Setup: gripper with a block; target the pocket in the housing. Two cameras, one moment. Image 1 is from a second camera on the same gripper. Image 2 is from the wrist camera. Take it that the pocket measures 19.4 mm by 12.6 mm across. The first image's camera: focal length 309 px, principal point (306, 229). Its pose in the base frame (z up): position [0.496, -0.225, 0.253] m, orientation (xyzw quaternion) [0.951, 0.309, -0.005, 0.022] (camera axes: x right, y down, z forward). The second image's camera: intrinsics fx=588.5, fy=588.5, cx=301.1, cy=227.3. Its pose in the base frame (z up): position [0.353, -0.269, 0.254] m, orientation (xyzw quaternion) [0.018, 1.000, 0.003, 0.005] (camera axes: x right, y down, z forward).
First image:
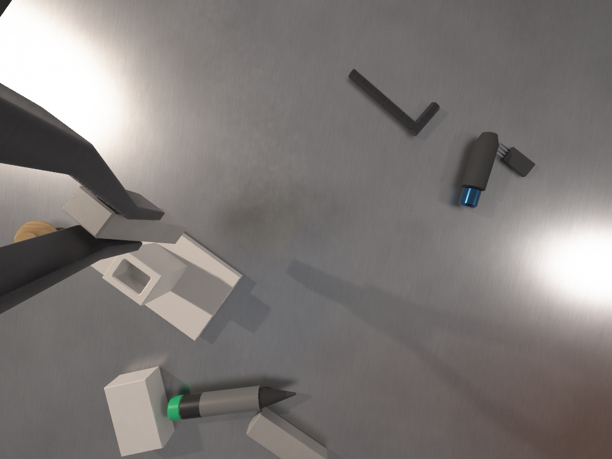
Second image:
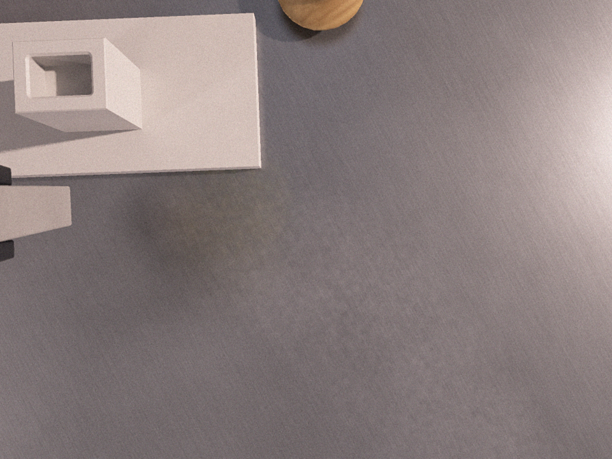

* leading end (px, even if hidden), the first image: (169, 226)
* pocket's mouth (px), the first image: (131, 277)
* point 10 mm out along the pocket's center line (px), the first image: (121, 280)
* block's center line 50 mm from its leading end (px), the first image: (105, 214)
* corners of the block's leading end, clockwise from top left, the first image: (163, 210), (186, 227), (175, 242), (152, 224)
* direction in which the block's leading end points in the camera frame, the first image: [0.08, 0.08, 0.99]
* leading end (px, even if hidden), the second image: (39, 206)
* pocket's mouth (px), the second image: (59, 75)
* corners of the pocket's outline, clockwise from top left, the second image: (27, 56), (89, 53), (91, 94), (29, 96)
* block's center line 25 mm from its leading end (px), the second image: (6, 209)
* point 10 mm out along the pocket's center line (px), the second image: (45, 66)
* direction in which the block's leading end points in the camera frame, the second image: [-0.11, -0.07, 0.99]
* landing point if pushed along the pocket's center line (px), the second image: (51, 207)
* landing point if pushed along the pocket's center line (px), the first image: (176, 225)
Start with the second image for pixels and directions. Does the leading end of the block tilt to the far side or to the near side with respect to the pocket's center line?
far side
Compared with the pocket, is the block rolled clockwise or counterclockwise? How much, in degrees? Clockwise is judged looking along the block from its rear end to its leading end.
clockwise, 1°
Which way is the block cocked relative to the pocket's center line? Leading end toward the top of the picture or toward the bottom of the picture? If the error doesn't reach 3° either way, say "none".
none
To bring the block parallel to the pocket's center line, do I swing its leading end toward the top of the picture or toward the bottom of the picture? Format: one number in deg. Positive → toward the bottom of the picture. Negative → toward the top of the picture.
1
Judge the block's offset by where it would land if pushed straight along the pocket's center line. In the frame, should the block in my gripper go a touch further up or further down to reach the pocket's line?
up
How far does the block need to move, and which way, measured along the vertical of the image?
40 mm toward the top
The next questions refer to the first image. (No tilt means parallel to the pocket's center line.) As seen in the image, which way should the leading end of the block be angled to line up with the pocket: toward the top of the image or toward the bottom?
top
